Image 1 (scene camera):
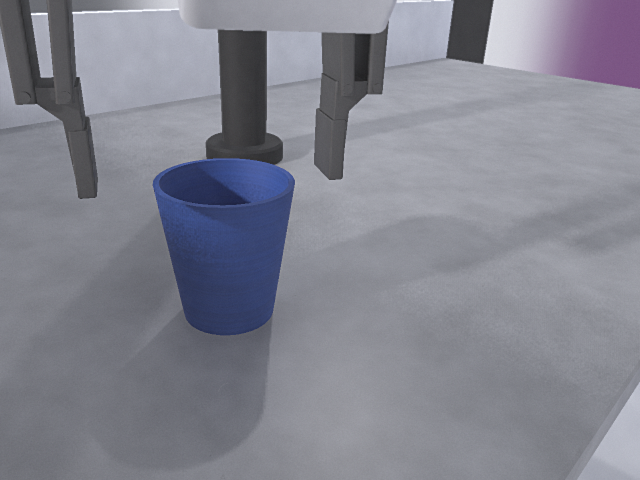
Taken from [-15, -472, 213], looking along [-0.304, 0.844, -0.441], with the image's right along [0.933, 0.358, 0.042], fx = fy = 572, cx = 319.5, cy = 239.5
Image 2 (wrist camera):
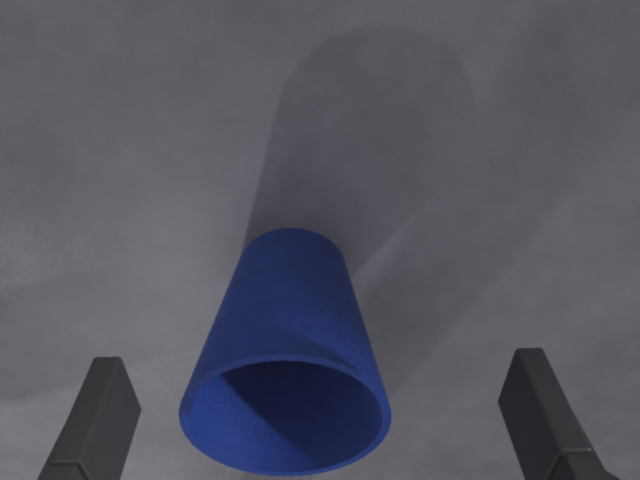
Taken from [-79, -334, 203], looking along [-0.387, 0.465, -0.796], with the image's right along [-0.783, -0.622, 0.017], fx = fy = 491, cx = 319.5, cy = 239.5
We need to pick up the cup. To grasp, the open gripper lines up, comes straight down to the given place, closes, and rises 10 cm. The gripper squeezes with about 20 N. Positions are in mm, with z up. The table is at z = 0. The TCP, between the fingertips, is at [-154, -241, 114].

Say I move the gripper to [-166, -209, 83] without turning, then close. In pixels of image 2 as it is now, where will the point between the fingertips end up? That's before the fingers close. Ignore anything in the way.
[290, 365]

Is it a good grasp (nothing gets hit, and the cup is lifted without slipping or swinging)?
Yes

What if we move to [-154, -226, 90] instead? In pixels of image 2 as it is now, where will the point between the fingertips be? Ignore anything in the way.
[291, 343]

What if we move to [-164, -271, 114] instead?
[414, 338]

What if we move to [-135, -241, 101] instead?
[268, 320]

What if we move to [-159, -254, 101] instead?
[356, 330]

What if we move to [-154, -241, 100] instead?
[318, 344]

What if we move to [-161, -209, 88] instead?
[279, 373]
